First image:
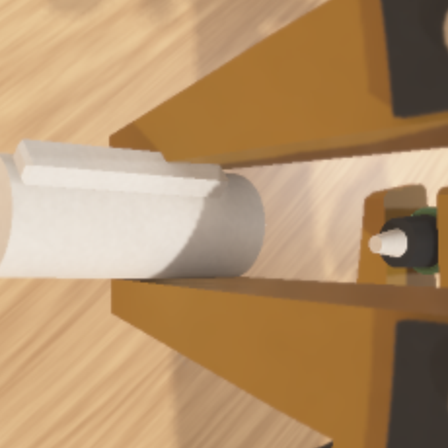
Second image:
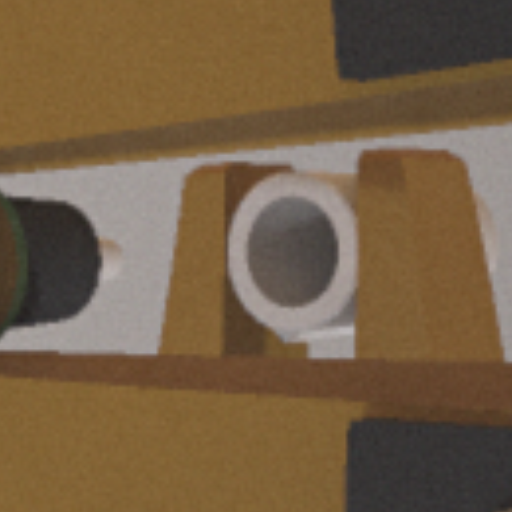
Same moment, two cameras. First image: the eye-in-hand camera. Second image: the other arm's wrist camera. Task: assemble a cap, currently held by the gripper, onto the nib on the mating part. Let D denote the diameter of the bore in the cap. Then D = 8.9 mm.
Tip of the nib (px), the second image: (108, 259)
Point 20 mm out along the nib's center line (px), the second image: (264, 253)
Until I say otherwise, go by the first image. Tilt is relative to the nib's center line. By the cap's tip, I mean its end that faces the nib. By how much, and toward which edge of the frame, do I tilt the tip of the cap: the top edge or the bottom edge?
2.8° toward the top edge
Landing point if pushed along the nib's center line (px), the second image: (72, 259)
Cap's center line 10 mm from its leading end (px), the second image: (343, 249)
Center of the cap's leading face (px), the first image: (231, 226)
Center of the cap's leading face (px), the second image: (291, 252)
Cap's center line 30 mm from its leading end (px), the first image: (13, 215)
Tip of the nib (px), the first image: (375, 244)
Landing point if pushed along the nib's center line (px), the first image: (375, 222)
